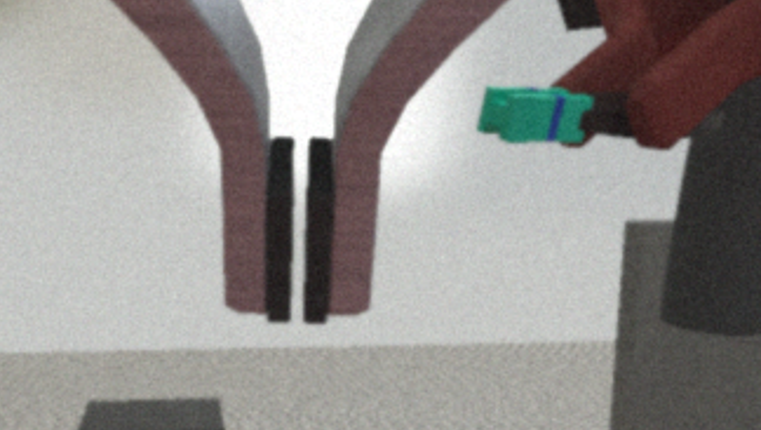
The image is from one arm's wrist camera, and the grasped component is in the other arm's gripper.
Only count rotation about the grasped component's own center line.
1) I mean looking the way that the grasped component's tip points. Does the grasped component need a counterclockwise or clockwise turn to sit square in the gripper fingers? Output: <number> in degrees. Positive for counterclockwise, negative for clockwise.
-14.3
